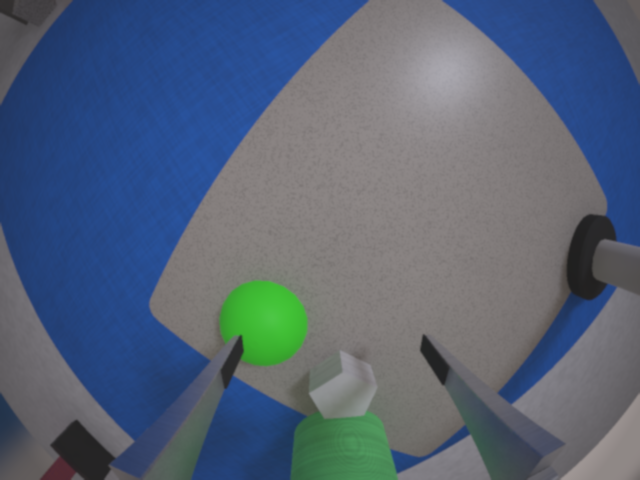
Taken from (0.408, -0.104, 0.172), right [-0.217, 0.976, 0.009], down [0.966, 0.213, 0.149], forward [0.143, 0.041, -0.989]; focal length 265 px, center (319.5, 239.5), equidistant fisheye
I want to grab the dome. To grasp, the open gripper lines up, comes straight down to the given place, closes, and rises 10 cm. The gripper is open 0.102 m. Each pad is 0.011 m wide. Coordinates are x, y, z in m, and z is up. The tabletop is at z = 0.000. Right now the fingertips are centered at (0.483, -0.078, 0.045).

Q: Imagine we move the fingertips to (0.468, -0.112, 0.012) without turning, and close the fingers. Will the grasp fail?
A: Yes.

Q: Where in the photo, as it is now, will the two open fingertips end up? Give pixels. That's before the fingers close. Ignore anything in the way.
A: (210, 286) and (364, 290)
